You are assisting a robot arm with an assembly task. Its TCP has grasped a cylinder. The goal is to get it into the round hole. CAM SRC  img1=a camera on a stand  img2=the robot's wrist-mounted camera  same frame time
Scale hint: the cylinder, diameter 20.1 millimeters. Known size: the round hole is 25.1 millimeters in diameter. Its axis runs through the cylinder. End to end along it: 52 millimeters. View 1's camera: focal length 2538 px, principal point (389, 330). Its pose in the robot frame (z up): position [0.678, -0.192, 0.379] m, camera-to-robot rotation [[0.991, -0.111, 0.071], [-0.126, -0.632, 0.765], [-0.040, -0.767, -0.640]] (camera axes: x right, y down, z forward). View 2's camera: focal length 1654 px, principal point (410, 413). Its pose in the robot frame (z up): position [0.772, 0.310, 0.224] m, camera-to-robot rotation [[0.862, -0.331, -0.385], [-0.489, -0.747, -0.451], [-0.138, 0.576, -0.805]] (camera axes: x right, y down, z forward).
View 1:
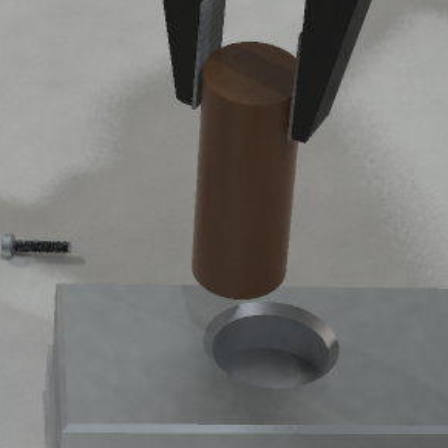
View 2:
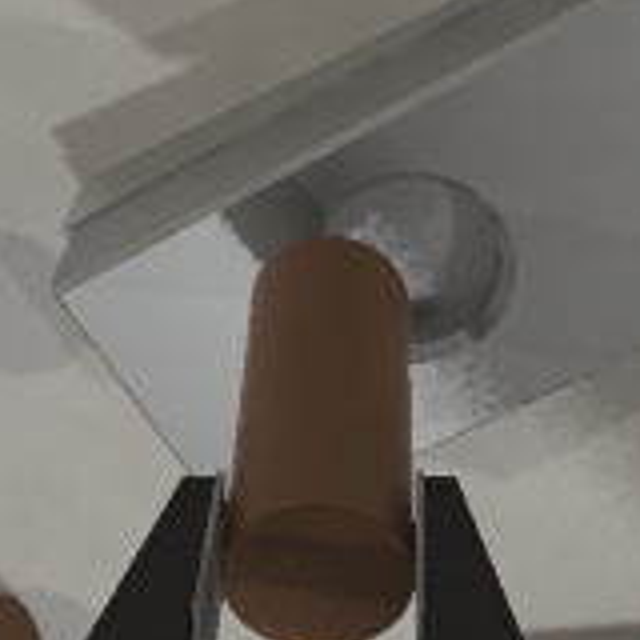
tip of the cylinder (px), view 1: (238, 267)
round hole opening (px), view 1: (271, 344)
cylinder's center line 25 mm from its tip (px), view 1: (245, 177)
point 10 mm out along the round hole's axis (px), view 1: (275, 307)
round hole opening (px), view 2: (410, 270)
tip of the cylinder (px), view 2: (330, 304)
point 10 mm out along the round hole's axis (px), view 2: (410, 304)
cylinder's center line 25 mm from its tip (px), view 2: (325, 421)
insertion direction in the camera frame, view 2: [0.00, -0.52, 0.86]
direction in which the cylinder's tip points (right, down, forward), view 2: [-0.02, -0.59, 0.80]
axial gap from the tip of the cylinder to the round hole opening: 15.0 mm
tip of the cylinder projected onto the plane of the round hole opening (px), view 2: (334, 253)
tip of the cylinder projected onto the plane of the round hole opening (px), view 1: (233, 322)

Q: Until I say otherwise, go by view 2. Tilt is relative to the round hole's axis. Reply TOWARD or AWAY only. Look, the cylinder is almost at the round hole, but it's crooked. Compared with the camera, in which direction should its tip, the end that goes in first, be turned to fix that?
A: AWAY

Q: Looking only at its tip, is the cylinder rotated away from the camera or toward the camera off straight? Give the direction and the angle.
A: Toward the camera, 5°

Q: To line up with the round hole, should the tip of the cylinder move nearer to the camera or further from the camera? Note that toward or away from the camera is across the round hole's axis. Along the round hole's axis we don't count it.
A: further

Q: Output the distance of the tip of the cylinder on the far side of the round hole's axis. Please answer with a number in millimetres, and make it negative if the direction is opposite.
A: -2.1
